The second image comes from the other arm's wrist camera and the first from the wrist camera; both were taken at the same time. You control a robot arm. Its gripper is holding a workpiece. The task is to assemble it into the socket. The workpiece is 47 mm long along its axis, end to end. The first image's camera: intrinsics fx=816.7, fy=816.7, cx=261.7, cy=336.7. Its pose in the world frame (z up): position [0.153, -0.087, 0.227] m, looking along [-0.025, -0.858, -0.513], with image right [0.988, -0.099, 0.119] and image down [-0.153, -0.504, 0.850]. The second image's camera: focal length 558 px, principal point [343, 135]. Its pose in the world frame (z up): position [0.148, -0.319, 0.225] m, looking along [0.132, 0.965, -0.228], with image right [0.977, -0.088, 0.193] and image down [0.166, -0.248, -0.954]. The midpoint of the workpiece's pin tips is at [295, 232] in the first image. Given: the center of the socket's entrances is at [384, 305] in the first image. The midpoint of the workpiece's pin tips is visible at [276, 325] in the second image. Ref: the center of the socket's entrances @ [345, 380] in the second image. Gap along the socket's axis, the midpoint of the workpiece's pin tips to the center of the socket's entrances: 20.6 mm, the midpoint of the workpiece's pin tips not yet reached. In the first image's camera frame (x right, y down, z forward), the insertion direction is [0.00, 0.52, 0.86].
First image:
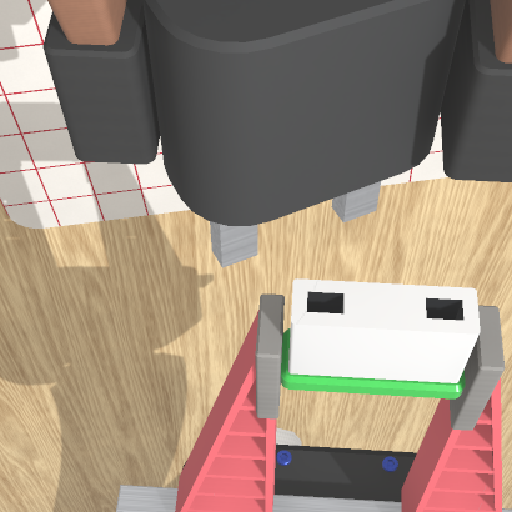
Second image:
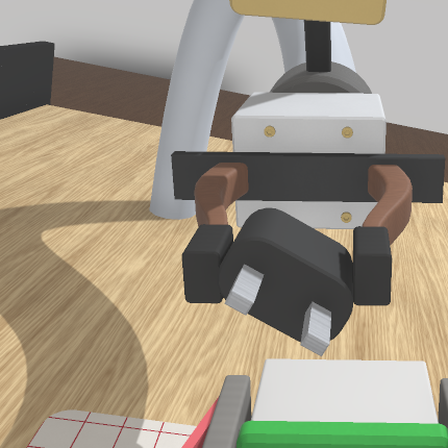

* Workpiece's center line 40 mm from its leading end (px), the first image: [307, 15]
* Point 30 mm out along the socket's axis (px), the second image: [345, 307]
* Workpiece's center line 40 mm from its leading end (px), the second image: [292, 262]
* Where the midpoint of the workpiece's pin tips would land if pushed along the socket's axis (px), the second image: [264, 378]
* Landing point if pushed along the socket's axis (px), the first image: [291, 301]
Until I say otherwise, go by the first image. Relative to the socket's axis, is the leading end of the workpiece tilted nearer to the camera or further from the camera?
Nearer
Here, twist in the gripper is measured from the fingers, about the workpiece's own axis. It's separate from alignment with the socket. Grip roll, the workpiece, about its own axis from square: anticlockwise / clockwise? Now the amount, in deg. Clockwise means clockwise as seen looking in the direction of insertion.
Anticlockwise, 30°
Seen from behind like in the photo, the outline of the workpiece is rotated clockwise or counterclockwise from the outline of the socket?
counterclockwise
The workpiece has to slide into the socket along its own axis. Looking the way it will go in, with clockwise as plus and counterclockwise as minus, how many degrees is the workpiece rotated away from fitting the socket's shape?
-30°
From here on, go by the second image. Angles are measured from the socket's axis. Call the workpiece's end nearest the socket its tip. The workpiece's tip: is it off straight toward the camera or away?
Toward, by 3°.
